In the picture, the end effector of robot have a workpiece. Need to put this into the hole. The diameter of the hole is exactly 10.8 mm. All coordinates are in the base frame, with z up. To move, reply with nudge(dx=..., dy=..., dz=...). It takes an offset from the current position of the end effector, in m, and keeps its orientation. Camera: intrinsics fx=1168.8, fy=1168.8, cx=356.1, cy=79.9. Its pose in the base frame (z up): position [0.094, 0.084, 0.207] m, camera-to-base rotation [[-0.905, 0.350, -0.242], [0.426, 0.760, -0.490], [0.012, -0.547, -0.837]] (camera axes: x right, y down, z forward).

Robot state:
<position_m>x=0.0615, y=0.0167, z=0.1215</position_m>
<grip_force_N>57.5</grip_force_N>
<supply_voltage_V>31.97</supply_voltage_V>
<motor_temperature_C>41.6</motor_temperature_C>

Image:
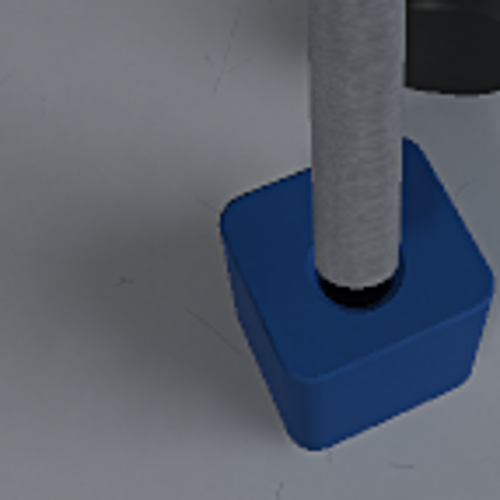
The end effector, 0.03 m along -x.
nudge(dx=-0.0300, dy=0.0000, dz=0.0000)
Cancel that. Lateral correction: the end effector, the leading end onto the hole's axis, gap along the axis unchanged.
nudge(dx=-0.0021, dy=-0.0043, dz=0.0000)
